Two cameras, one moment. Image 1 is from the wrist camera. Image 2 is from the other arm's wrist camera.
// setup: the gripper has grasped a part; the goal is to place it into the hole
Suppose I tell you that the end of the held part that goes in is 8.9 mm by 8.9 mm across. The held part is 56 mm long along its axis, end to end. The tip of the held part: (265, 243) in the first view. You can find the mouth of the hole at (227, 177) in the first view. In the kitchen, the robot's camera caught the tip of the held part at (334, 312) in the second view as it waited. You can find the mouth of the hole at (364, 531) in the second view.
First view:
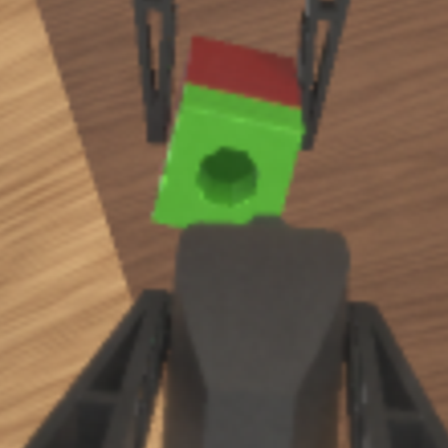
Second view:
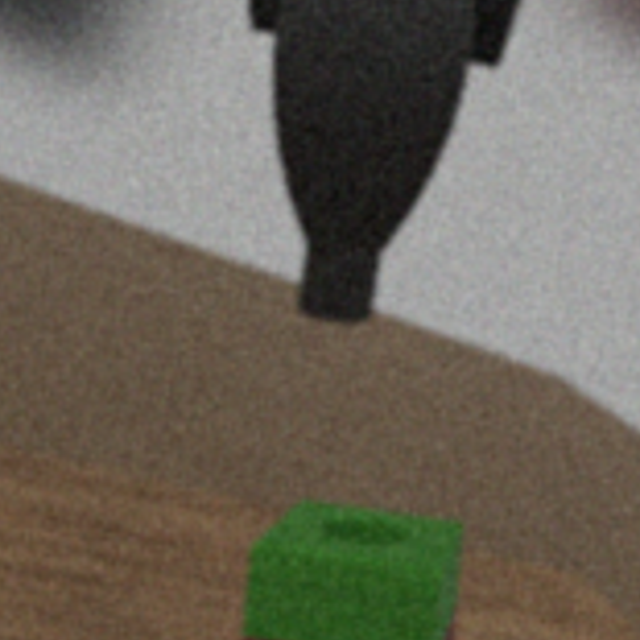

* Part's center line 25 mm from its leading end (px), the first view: (259, 313)
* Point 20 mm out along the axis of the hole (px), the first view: (224, 238)
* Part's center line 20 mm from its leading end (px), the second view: (360, 147)
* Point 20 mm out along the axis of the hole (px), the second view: (381, 360)
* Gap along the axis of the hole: 25 mm
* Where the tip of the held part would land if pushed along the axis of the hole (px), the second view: (311, 532)
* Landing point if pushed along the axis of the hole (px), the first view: (264, 165)
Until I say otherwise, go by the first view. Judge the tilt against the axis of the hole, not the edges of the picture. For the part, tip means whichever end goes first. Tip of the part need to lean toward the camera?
Yes
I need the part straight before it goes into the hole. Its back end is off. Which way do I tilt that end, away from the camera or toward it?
Away from the camera.
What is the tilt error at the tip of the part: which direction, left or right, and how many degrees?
Right, 3°
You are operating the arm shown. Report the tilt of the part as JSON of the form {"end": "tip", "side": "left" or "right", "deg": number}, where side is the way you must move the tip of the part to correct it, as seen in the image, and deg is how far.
{"end": "tip", "side": "left", "deg": 3}
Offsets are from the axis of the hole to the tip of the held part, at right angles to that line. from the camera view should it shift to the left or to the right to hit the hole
to the left
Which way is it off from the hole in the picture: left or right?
Right
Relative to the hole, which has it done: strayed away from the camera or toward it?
toward
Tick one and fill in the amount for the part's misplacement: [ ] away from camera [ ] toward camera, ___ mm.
Toward camera, 2 mm
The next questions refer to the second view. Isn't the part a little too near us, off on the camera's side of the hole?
Yes
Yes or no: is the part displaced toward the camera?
Yes
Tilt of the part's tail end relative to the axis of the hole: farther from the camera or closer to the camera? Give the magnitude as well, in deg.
10° closer
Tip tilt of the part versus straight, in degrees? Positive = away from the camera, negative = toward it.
+10°
